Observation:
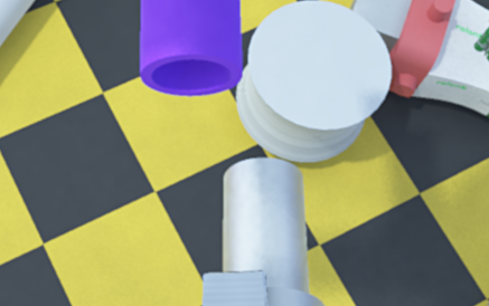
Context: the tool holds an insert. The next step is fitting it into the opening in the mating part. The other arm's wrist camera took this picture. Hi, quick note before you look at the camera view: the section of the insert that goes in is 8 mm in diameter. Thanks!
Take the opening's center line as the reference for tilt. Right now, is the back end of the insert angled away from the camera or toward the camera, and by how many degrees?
Toward the camera, 14.1 degrees

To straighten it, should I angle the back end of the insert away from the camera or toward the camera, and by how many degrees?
Away from the camera, 14.1 degrees

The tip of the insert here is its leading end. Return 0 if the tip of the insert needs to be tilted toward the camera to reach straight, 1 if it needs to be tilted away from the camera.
0

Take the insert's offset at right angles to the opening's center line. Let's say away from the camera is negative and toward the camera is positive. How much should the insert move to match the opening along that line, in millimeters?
-1.1 mm

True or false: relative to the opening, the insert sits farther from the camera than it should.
False

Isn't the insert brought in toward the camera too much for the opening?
Yes

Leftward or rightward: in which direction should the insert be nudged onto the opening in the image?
Leftward

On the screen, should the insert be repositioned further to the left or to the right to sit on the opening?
It should be repositioned further to the left.

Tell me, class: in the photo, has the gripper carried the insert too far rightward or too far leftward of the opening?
It has carried it too far rightward.

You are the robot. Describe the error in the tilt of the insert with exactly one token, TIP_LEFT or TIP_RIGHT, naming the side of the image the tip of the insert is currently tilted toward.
TIP_RIGHT
